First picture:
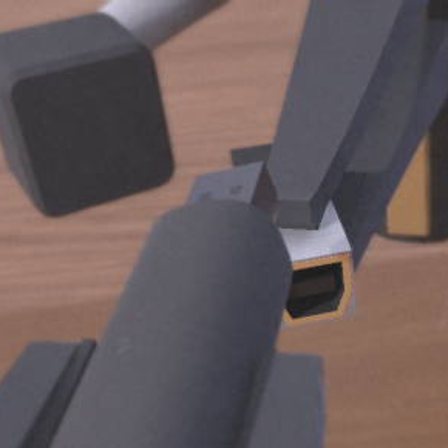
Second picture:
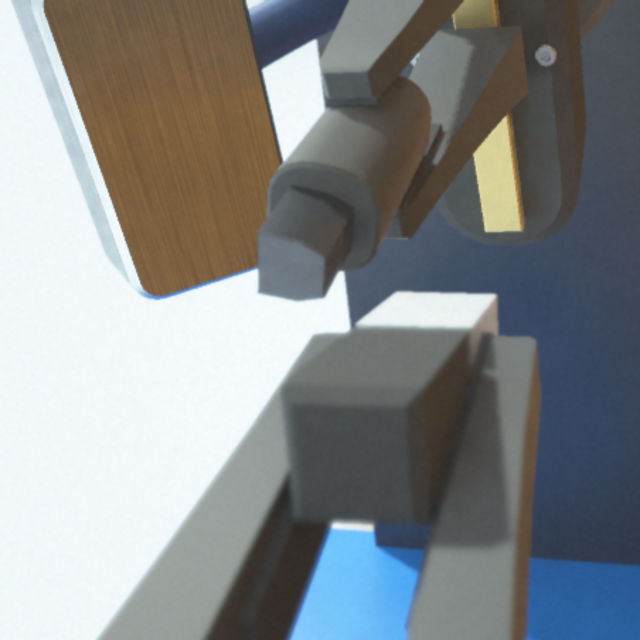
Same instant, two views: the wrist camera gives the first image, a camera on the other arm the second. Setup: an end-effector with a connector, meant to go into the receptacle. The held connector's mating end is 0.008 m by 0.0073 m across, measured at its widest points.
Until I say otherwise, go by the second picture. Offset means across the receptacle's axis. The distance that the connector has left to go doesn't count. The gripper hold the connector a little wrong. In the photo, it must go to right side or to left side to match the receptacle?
Right side
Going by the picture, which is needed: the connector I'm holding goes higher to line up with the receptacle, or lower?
lower
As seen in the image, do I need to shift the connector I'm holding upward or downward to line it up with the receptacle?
downward
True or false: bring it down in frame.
True
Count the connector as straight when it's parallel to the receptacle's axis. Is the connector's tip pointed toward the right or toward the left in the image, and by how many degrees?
Toward the right, 2°
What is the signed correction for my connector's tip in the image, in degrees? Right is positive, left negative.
-2°
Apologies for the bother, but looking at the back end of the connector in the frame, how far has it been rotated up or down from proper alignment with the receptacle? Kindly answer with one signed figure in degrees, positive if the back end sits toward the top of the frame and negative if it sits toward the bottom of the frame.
+19°
